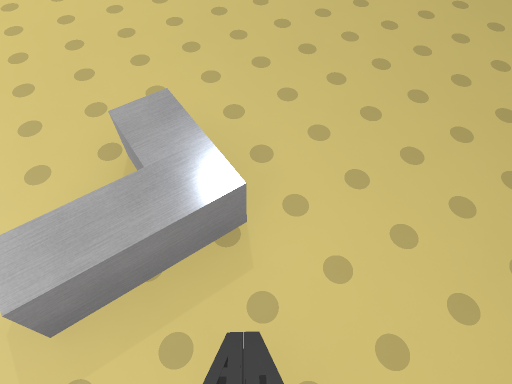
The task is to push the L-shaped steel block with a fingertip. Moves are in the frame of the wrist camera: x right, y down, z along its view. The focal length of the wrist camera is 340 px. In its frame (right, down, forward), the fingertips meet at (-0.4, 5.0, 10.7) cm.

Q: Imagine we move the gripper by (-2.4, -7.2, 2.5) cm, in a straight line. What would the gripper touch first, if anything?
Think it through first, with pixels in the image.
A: Path of the gripper's tip: (243, 352) to (184, 136)
Height above the table: 1.0 cm to 3.1 cm
After 4.0 cm, a finger hits the L-shaped steel block at (196, 214).
Answer: The L-shaped steel block
